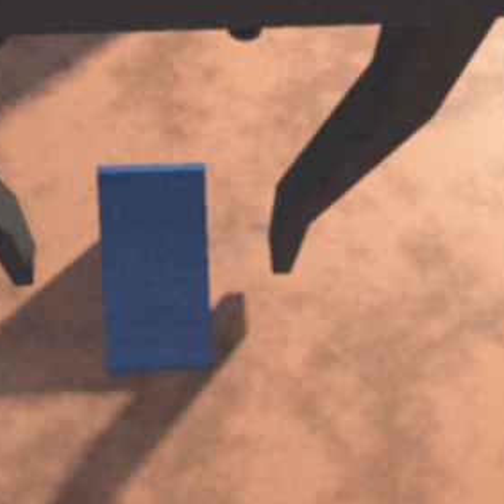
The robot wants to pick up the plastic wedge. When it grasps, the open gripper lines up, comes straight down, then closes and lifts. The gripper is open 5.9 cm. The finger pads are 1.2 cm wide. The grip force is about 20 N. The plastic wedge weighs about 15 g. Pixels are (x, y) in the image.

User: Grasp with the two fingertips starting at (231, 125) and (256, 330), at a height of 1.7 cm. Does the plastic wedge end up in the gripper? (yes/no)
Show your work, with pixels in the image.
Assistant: Way in: clear.
Between the pads: nothing. They close 0.2 cm to the side of it.
Answer: no
